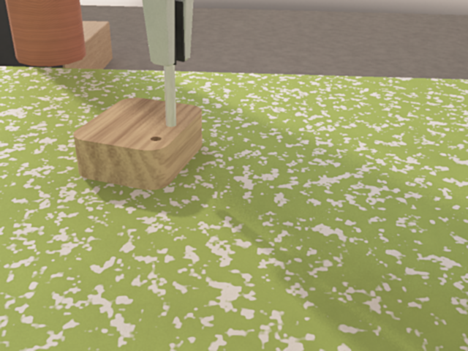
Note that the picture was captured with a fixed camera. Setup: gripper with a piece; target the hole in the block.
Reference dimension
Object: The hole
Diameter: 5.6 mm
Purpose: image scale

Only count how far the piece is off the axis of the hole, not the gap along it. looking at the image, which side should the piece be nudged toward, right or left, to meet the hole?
left
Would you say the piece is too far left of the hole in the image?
No
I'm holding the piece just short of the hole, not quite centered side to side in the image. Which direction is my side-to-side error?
Rightward.
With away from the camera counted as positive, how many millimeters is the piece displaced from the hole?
-2 mm
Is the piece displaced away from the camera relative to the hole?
No
